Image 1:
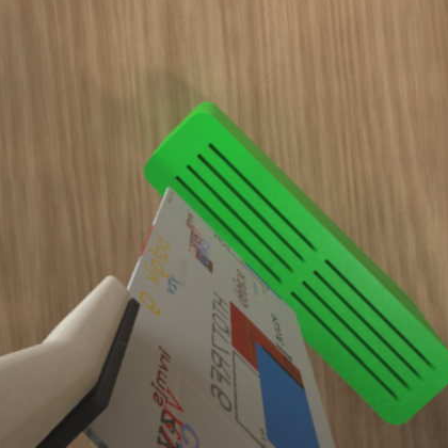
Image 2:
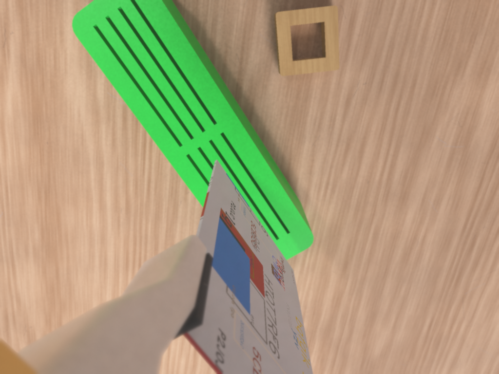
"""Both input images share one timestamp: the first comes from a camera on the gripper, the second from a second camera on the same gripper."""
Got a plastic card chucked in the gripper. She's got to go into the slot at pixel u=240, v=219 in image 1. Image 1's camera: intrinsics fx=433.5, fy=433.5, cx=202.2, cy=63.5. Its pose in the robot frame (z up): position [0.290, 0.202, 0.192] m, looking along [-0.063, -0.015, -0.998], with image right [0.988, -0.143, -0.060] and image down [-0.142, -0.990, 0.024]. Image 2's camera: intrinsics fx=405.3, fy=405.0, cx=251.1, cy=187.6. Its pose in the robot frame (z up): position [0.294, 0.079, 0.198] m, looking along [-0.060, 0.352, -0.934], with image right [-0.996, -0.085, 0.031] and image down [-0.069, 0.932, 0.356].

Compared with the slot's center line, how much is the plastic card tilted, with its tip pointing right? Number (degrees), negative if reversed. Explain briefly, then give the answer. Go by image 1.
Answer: Tip at (230, 249)
50 mm back along its center line: (237, 365)
If it were straight, that would be at (232, 367)
The difference has a component of 5.9 px right
At about 5.25 px/mm, that's 5.9 / 5.25 = 1.1 mm
Its back end leans asin(1.1 / 50) = 1° that way, so its tip points left
So: -1
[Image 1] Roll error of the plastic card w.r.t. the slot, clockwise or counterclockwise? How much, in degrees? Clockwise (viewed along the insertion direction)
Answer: 0°
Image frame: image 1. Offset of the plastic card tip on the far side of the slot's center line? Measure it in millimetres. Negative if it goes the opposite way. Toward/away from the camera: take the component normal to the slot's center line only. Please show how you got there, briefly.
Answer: Image 1: tip at (230, 249), slot at (240, 219)
Image 2: tip at (256, 218), slot at (245, 192)
Let g be the gap along the axis, d the offset away from image 1's camera, and s the offset to the right in image 1
s ≈ -3.6 mm
In image 1 it looks 8.6 mm out along the axis: 0.36 g + 0.93 d + 0.03 s = 8.6
In image 2 it looks 9.9 mm out along the axis: 0.37 g - 0.91 d - 0.21 s = 9.9
Solving: g = 24.5 mm, d = -0.1 mm
So: -0.1
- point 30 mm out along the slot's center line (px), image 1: (243, 258)
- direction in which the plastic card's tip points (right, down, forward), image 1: [0.04, -0.01, 1.00]
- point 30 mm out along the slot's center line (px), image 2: (247, 222)
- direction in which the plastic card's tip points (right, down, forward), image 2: [-0.01, -0.36, 0.93]
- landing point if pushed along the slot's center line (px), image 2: (253, 194)
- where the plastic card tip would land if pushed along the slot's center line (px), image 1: (230, 218)
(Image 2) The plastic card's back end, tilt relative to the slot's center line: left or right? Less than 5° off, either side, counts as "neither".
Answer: neither
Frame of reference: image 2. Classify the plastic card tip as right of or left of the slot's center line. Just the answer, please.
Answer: right
